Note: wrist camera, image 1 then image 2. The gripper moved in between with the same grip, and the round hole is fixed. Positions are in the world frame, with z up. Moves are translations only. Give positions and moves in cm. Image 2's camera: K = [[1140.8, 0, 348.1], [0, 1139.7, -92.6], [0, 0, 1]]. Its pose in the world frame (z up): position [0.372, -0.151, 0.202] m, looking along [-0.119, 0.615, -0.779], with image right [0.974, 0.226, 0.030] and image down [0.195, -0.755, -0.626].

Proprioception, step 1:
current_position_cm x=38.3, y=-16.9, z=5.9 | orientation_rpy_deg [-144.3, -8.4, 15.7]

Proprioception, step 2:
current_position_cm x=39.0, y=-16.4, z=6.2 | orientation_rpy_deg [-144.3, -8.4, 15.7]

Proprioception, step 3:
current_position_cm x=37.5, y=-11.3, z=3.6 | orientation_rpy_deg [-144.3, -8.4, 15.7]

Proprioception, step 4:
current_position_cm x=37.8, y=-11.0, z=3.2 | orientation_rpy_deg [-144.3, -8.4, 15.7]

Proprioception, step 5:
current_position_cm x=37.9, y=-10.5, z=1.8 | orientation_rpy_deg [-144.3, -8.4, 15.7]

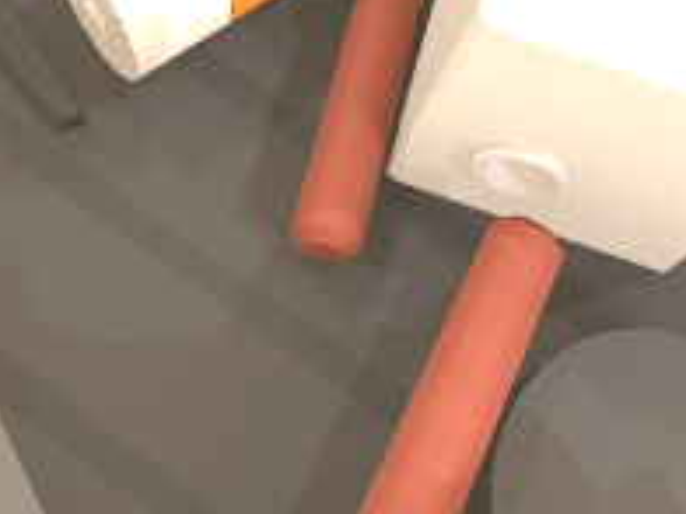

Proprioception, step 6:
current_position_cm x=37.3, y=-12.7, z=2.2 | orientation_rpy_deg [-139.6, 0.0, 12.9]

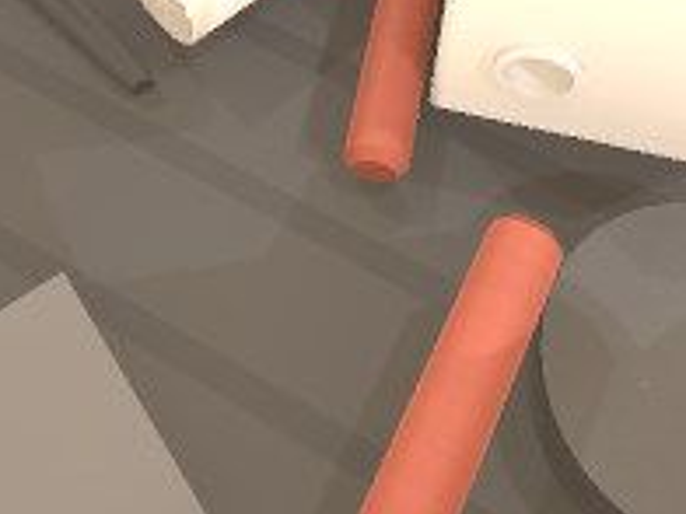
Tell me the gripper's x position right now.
37.3
